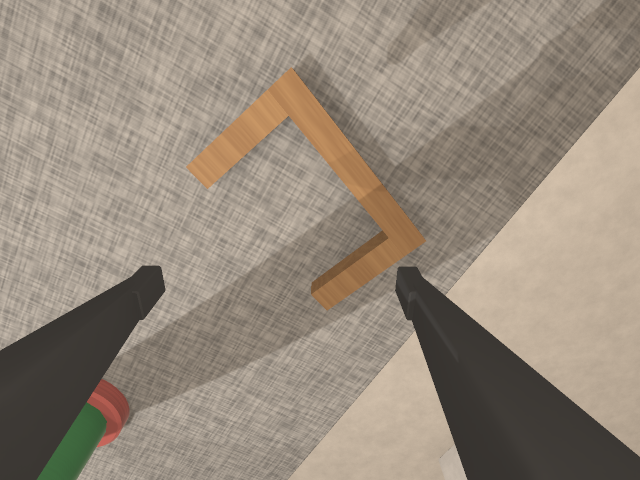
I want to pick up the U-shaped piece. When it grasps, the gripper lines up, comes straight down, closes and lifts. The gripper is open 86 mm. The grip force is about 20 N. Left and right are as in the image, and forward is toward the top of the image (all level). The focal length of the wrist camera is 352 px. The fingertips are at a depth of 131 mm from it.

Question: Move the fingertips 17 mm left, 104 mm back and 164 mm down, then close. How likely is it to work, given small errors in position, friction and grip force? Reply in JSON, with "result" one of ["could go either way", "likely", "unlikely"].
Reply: {"result": "unlikely"}

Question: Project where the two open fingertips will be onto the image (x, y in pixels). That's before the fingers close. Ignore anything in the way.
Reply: (236, 290) and (330, 290)
